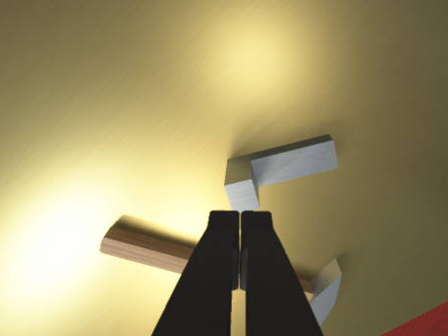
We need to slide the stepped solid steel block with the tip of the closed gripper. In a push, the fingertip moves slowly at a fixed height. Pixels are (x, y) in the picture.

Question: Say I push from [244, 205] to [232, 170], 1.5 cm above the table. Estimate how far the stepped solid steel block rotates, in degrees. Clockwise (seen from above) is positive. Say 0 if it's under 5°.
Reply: 37
